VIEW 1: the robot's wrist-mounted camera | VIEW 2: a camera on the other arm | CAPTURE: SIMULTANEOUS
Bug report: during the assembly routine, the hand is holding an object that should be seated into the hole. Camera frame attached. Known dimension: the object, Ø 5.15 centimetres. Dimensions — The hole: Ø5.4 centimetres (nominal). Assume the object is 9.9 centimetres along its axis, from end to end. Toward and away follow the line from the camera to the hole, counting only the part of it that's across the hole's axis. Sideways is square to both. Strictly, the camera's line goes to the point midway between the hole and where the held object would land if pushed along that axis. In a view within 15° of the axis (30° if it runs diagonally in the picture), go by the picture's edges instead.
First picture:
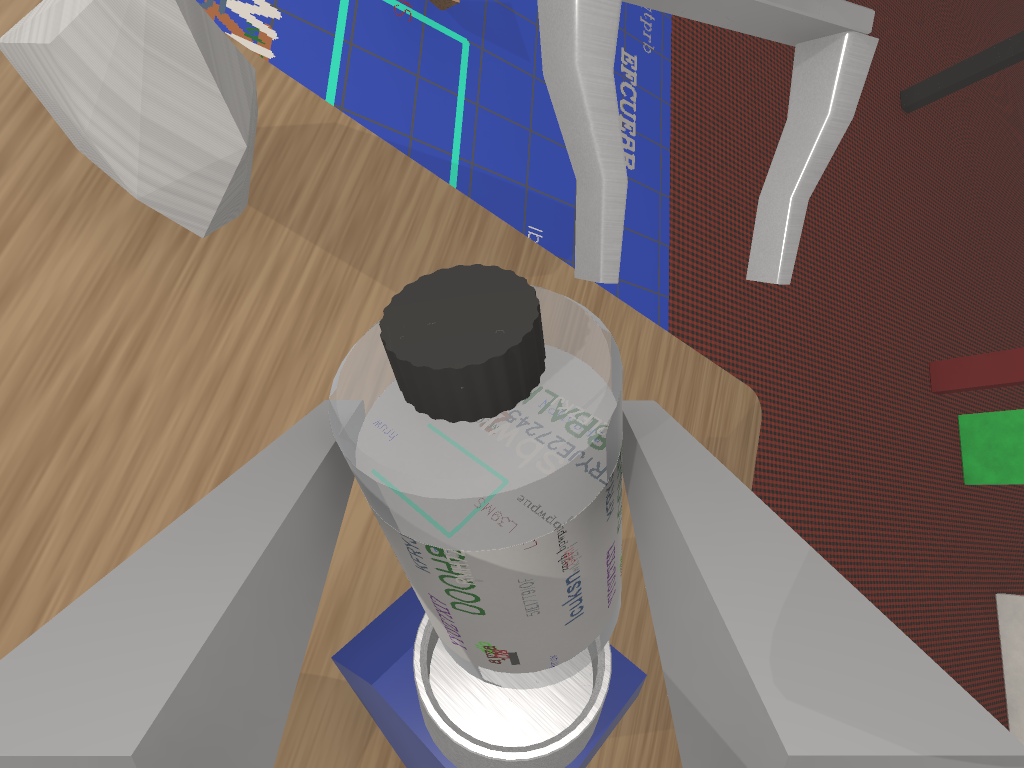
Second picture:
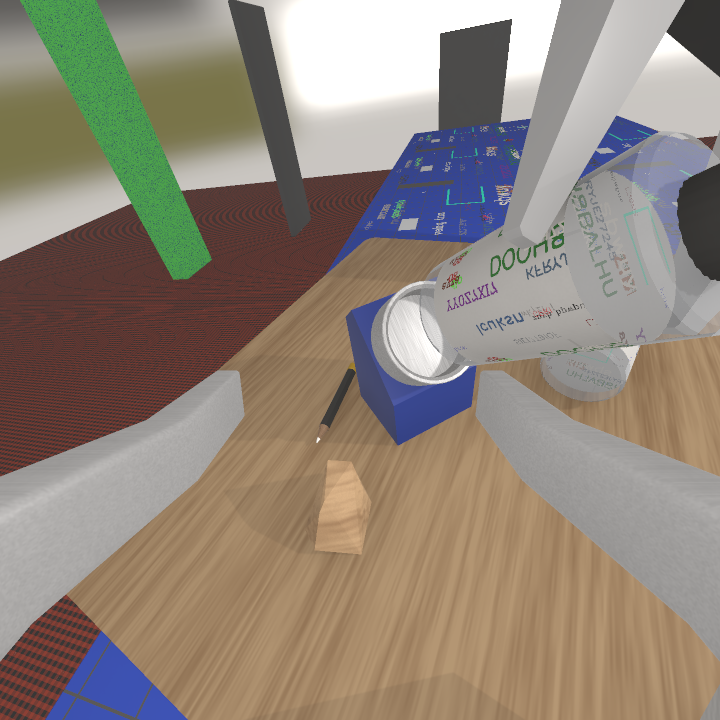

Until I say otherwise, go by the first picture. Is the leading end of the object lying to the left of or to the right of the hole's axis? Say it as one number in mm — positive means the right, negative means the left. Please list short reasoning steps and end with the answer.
Leading end at (525, 591), hole at (512, 649)
Gap along the axis ≈ 36.8 mm
Pushed straight in, it lands at (521, 650)
Its miss has a component of 8.6 px to the right
Scale that way ≈ 3.19 px/mm
Offset = 8.6 / 3.19 = 2.7 mm
Final answer: +2.7
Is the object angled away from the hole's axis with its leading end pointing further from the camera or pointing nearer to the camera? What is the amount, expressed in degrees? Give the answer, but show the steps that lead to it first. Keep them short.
Leading end at (525, 591)
50 mm back along its center line: (500, 487)
If it were straight, that would be at (534, 477)
The difference has a component of 11.4 px nearer to the camera
At about 3.69 px/mm, that's 11.4 / 3.69 = 3.1 mm
Its rear end leans asin(3.1 / 50) = 4° that way, so its leading end points further from the camera
Final answer: Further, 4°
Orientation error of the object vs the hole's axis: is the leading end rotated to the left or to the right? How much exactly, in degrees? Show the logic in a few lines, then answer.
Leading end at (525, 591)
50 mm back along its center line: (500, 487)
If it were straight, that would be at (534, 477)
The difference has a component of 32.8 px to the left
At about 4.61 px/mm, that's 32.8 / 4.61 = 7.1 mm
Its rear end leans asin(7.1 / 50) = 8° that way, so its leading end points to the right
Final answer: Right, 8°
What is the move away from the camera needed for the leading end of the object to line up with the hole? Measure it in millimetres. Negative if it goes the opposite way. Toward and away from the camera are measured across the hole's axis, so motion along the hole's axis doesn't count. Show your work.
The first picture: leading end at (525, 591), hole at (512, 649)
The second picture: leading end at (462, 313), hole at (432, 331)
Let g be the gap along the axis, d the offset away from the first picture's camera, and s the offset to the right in the first picture
s ≈ 2.7 mm
In the first picture it looks 14.7 mm out along the axis: 0.4 g + 0.92 d - 0.01 s = 14.7
In the second picture it looks 16.3 mm out along the axis: 0.48 g - 0.69 d - 0.54 s = 16.3
Solving: g = 36.9 mm, d = 0.0 mm
Final answer: 0.0
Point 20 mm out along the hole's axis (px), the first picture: (514, 619)
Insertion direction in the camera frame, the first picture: [-0.02, 0.73, 0.68]
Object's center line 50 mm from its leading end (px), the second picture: (560, 279)
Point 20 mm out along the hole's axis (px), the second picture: (449, 323)
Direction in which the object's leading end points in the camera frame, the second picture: [-0.39, 0.10, 0.92]
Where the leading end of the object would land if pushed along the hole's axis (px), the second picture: (428, 328)
